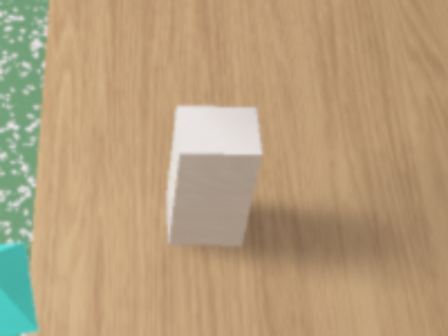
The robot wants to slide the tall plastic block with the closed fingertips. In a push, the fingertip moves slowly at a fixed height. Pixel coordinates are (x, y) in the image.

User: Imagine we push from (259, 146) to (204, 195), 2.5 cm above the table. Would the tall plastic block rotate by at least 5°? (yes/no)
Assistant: yes
